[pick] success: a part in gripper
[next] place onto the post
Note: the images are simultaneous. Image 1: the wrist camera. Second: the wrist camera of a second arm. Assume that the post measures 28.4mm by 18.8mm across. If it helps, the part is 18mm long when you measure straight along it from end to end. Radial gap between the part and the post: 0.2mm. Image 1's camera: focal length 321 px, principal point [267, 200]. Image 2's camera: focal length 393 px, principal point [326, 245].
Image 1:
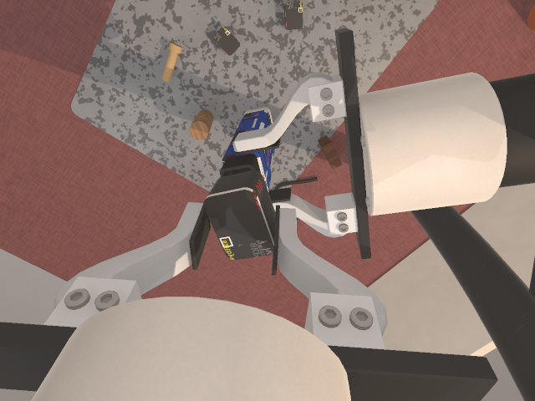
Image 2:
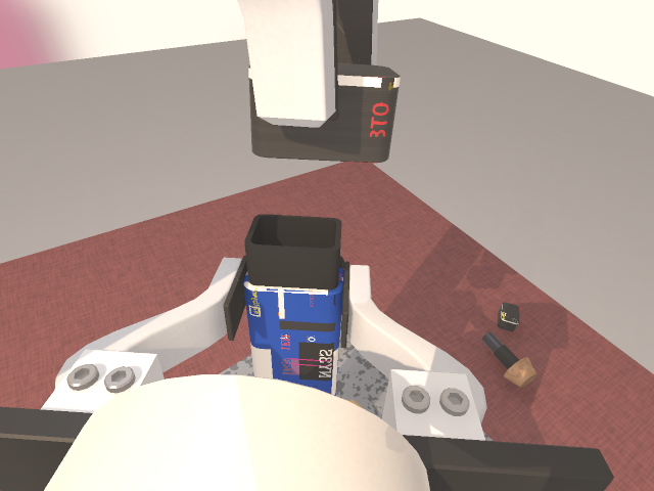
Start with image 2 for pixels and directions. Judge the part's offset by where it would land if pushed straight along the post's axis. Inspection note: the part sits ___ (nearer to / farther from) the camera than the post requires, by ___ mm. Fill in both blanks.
Nearer to, 10 mm

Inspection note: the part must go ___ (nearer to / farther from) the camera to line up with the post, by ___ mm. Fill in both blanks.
Farther from, 10 mm

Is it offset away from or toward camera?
Toward

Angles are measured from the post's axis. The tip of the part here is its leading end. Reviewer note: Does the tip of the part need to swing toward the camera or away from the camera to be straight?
The tip needs to swing 4° away from the camera.

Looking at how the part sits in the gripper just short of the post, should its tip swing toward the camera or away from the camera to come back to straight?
Its tip should swing 4° away from the camera.

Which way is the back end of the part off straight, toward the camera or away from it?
Away from the camera, by 4°.

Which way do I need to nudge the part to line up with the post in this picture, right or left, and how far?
Left, 7 mm

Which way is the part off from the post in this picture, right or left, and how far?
Right, 7 mm

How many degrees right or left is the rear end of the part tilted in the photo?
2° right.
